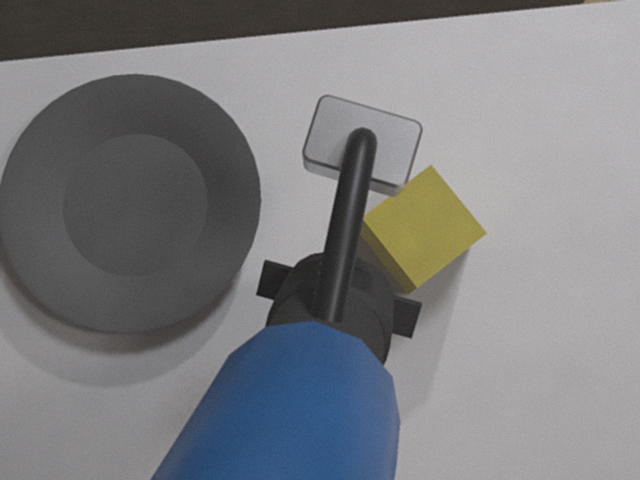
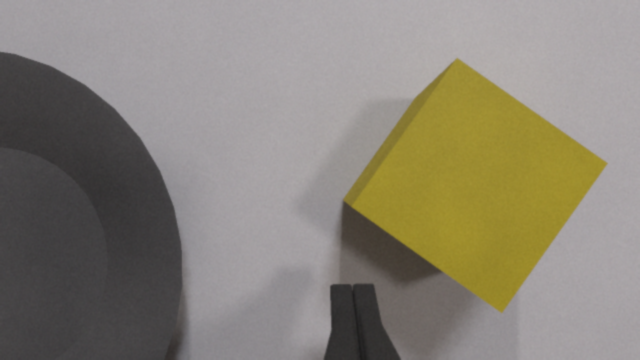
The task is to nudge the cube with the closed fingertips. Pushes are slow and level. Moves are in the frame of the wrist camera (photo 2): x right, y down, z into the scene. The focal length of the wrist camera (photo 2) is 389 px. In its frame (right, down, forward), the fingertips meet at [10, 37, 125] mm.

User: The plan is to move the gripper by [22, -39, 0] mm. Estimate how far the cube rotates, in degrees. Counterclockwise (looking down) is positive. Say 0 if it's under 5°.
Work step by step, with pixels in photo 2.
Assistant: The push goes from [351, 294] to [420, 174].
In photo 2, it goes mostly up.
The center of mass is at [449, 184]. Projected to the push's height, it's at [472, 184].
The push's line passes left of the center of mass.
Pushing up, left of the center of mass, turns it clockwise.
Answer: -23
